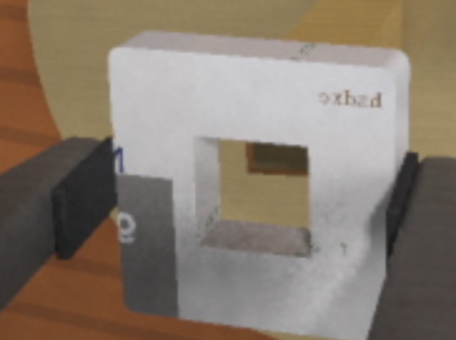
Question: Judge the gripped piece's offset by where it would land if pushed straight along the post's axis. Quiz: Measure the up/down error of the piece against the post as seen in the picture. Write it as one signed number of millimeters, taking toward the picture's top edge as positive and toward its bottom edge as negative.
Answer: -1.0 mm
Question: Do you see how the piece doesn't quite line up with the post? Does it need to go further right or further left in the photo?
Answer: It needs to go further left.
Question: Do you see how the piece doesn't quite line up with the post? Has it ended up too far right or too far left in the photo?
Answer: It's ended up too far right.
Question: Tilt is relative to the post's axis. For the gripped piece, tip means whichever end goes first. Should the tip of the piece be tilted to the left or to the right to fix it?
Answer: The tip should be tilted to the left.
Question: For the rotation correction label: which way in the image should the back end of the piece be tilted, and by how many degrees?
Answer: Right, 3°
